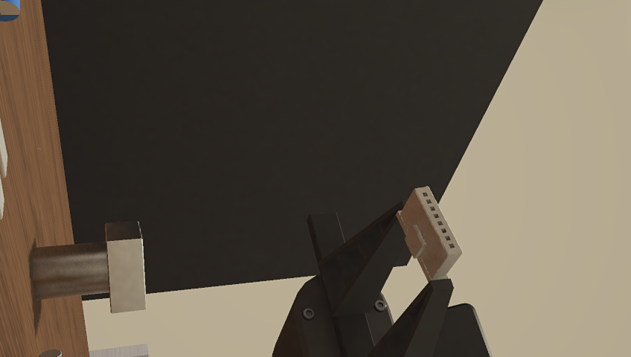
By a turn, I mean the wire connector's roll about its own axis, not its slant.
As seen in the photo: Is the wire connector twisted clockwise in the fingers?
no

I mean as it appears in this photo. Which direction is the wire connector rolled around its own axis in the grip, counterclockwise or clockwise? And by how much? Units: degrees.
7.0 degrees counterclockwise

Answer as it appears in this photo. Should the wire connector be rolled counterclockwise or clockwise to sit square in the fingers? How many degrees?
7.0 degrees clockwise
